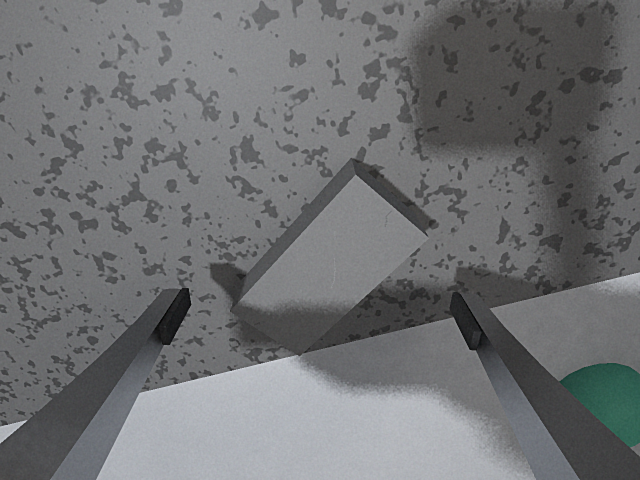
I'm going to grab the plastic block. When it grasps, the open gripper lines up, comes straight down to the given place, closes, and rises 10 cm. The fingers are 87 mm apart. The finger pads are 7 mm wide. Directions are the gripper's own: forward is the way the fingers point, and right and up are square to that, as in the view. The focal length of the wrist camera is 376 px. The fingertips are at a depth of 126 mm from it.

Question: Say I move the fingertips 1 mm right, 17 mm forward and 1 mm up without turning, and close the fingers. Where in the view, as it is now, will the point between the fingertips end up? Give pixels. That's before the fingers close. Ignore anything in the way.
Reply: (323, 269)

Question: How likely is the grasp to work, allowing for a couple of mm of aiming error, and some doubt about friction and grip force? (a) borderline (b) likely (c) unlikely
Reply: b
